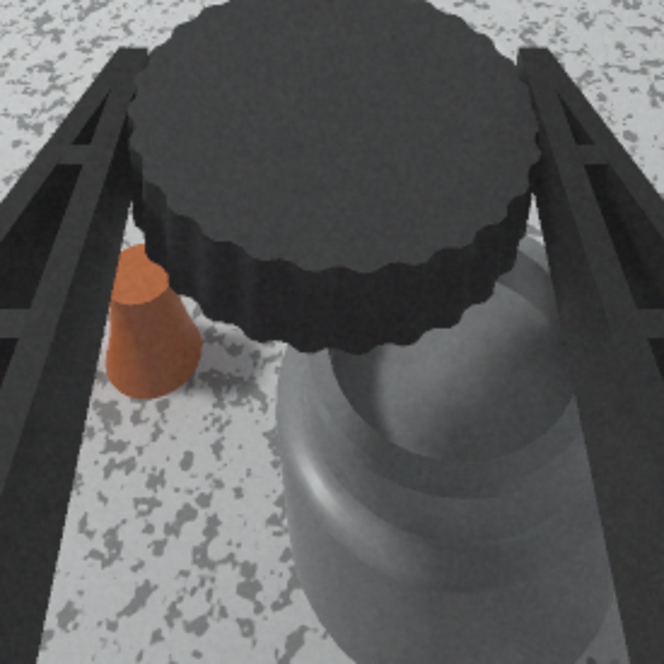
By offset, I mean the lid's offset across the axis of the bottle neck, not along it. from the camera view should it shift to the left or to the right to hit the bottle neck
to the right

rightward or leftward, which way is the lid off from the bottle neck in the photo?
leftward

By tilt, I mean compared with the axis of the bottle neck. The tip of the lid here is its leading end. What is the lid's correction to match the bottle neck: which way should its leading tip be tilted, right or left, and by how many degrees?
Right, 6 degrees

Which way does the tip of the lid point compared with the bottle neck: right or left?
Left

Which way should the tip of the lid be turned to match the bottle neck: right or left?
Right

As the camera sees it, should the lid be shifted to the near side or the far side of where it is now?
the far side

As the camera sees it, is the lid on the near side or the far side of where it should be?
the near side
